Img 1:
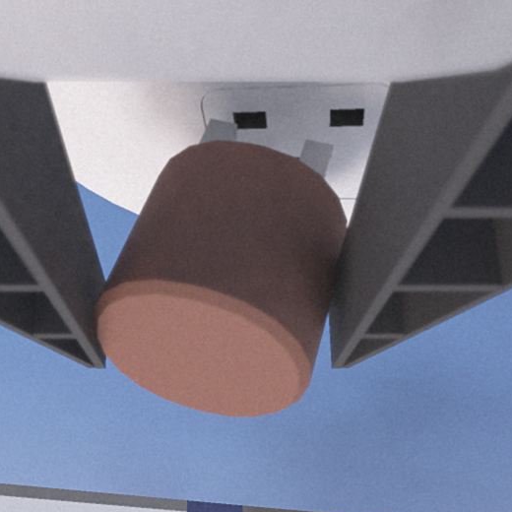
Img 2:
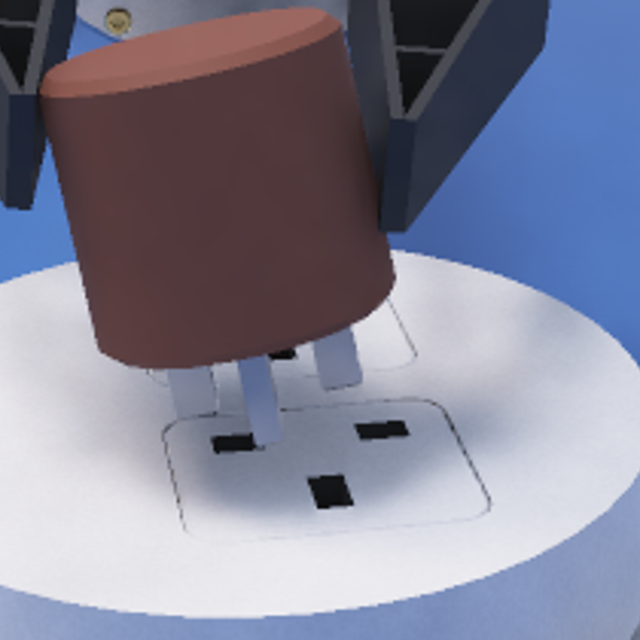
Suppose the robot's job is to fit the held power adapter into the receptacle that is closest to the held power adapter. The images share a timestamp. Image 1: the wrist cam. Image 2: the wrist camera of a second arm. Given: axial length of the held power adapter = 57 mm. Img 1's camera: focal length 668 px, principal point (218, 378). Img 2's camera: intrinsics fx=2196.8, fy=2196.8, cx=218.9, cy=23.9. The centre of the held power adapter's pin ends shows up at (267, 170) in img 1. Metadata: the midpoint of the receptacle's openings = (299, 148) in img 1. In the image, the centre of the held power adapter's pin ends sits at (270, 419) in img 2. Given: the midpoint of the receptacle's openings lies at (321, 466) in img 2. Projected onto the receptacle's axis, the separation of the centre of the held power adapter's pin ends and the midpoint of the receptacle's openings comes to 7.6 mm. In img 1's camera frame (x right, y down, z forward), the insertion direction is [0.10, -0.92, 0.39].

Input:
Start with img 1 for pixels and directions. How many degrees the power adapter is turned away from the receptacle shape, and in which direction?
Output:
8° clockwise

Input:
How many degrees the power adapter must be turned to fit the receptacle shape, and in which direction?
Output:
8° counterclockwise

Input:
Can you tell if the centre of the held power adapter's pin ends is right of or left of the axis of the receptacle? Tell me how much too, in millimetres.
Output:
Left, 7.2 mm

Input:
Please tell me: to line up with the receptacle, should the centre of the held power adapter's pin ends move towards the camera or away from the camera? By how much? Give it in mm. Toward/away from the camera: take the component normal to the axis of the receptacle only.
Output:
Away, 0.5 mm

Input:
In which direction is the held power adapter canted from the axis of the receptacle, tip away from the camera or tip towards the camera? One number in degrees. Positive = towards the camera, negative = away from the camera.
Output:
-9

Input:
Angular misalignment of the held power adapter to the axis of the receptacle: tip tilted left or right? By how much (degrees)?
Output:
Right, 10°

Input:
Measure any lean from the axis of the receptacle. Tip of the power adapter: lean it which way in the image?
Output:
Left

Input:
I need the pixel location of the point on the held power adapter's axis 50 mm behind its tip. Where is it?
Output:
(206, 335)

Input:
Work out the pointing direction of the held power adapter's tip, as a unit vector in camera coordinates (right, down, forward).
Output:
[0.28, -0.81, 0.51]

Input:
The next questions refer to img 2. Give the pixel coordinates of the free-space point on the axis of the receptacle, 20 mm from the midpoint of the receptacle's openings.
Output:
(318, 341)

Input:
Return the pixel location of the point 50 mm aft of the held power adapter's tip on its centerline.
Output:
(196, 88)

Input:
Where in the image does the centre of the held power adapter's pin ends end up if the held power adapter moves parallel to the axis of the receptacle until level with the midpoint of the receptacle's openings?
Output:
(271, 466)

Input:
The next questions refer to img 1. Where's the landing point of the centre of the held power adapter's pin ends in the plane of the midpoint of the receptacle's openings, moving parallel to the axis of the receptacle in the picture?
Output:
(269, 145)
